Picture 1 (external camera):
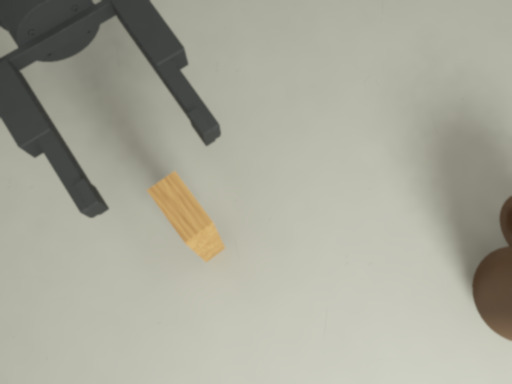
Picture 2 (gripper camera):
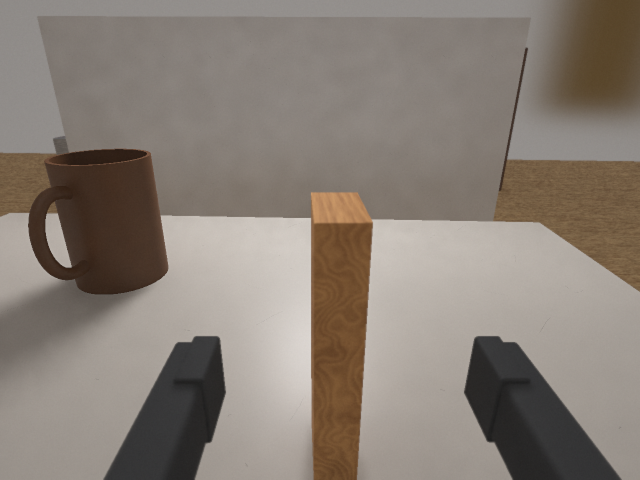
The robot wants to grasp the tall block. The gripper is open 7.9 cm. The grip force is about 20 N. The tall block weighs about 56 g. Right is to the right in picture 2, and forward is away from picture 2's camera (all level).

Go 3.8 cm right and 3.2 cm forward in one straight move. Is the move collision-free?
No.
